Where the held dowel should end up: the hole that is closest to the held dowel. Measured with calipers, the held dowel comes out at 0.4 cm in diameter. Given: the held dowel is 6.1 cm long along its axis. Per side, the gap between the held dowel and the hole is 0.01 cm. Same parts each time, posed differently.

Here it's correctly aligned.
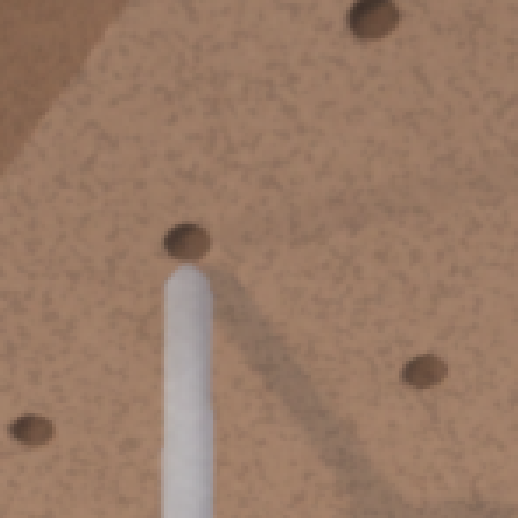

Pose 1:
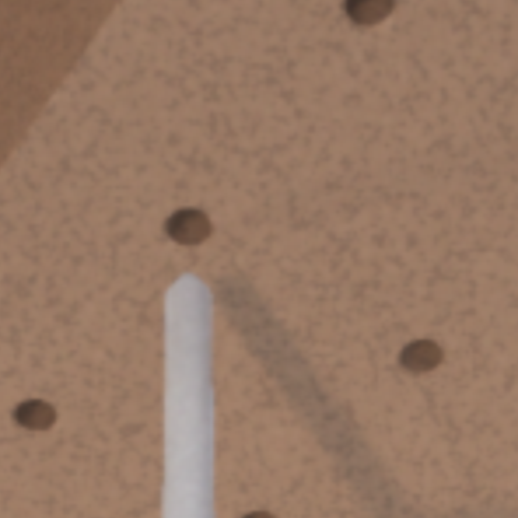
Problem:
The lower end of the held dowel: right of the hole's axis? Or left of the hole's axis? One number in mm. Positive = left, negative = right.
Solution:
0.0
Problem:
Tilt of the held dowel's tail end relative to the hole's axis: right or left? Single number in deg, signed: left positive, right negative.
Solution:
0
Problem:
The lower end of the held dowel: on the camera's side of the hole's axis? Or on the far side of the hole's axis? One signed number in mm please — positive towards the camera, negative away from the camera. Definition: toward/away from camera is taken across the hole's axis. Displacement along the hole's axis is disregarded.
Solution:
0.0
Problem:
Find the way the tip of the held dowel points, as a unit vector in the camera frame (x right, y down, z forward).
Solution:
[0.00, -0.68, 0.73]

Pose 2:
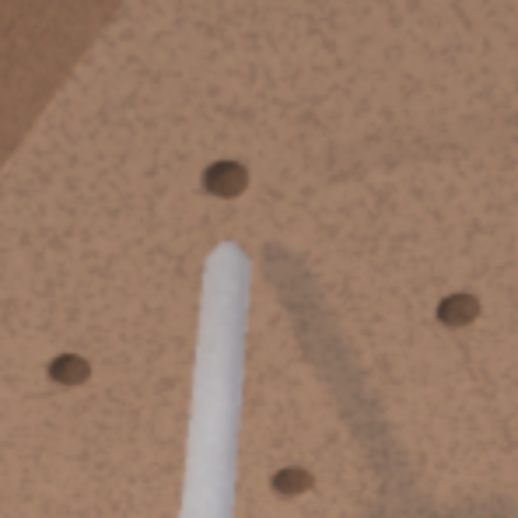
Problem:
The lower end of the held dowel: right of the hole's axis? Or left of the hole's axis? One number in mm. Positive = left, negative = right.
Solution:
-0.1
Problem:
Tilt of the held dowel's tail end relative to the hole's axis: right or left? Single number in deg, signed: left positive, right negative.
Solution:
4
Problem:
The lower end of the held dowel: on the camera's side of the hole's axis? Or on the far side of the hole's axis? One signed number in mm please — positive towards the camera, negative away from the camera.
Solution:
-0.1
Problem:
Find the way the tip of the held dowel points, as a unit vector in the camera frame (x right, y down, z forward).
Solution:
[0.07, -0.74, 0.67]
